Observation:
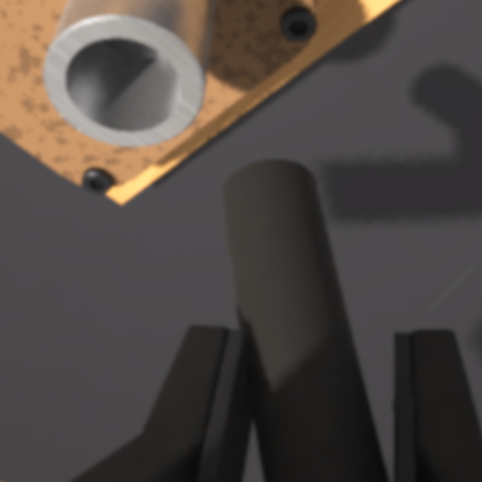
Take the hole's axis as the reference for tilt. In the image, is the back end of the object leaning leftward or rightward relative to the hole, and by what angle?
Rightward, 8.3°
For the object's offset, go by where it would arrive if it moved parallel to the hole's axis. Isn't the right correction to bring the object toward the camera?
Yes
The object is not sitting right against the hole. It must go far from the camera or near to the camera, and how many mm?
Near to the camera, by 12.4 mm.
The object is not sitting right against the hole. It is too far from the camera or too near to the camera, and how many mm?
Too far from the camera, by 12.4 mm.
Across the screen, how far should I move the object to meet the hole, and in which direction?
22.0 mm to the left
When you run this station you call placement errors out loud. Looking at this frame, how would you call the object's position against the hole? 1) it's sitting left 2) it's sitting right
2
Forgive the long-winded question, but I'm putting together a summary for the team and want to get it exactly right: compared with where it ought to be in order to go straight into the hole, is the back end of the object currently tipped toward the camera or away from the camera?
Away
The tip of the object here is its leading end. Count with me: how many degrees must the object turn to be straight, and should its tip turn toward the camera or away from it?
4.0 degrees, away from the camera.
